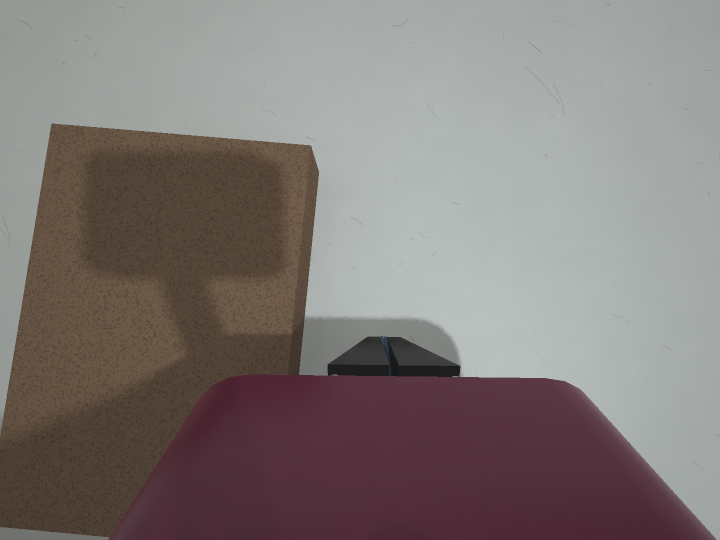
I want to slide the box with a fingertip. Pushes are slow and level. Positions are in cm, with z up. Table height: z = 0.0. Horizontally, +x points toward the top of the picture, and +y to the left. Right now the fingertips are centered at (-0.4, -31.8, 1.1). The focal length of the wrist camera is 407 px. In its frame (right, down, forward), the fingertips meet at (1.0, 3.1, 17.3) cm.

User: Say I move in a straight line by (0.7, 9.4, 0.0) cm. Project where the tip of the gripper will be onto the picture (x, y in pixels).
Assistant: (163, 326)

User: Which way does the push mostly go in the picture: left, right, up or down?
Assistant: left

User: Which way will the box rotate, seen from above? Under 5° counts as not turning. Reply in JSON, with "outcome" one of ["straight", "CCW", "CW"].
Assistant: {"outcome": "straight"}

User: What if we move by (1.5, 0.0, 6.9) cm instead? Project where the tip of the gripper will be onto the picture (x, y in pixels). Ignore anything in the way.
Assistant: (398, 306)

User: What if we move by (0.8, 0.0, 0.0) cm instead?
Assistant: (383, 324)
